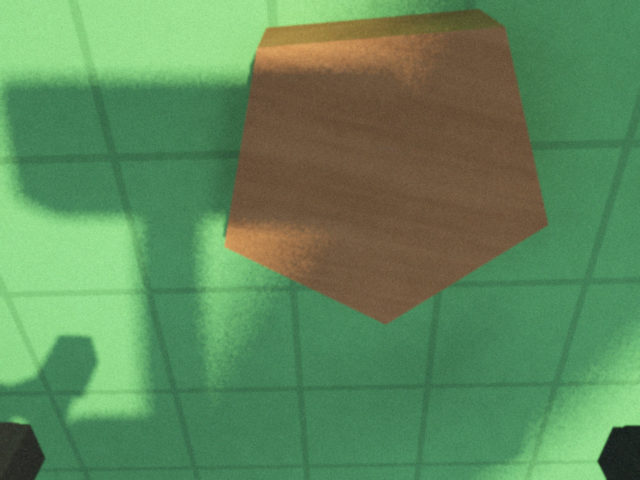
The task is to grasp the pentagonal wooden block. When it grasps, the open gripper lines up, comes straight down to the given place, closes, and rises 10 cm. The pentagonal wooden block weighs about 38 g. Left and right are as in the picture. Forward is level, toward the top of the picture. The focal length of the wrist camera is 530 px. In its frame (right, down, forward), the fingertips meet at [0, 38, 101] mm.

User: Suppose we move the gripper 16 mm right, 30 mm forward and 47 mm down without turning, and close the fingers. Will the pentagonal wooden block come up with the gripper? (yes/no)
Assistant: yes
